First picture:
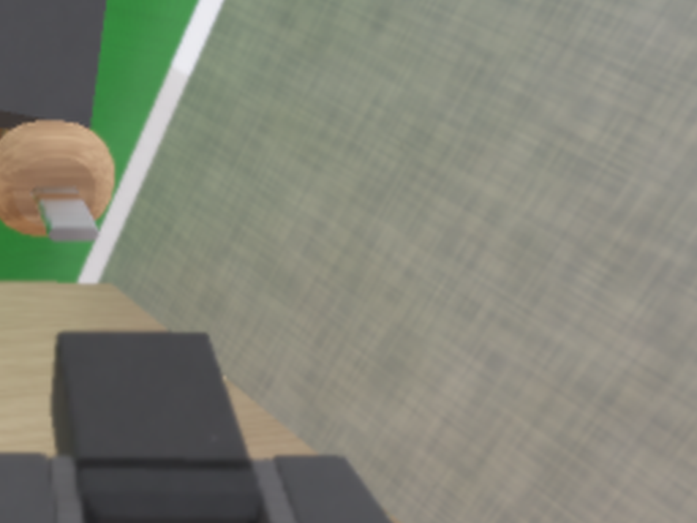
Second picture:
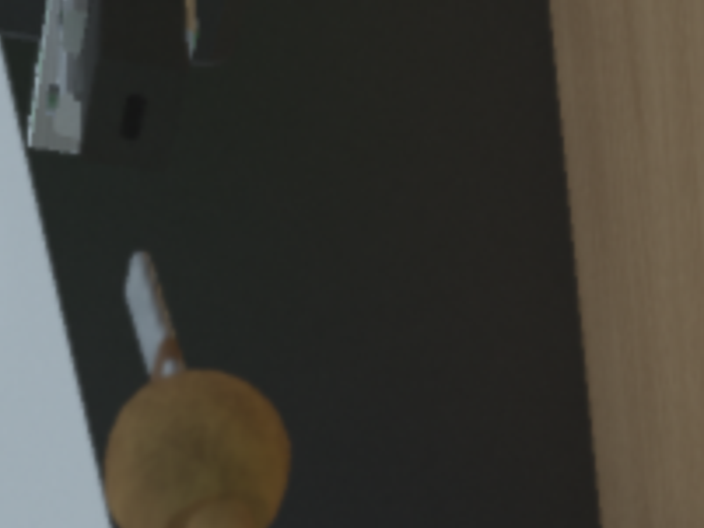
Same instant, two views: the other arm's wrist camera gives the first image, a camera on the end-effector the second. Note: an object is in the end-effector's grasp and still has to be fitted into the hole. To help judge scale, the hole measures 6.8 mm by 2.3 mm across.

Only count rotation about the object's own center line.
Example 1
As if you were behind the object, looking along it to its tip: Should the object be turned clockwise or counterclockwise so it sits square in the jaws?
counterclockwise

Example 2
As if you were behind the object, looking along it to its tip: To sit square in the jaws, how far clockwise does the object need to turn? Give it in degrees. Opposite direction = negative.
-13

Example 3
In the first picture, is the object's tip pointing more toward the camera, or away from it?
toward
